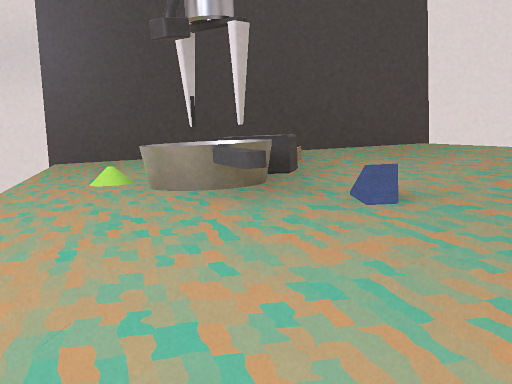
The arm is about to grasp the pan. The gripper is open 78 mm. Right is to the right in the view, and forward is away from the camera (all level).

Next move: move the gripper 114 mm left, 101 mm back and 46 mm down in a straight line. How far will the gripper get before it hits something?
About 135 mm
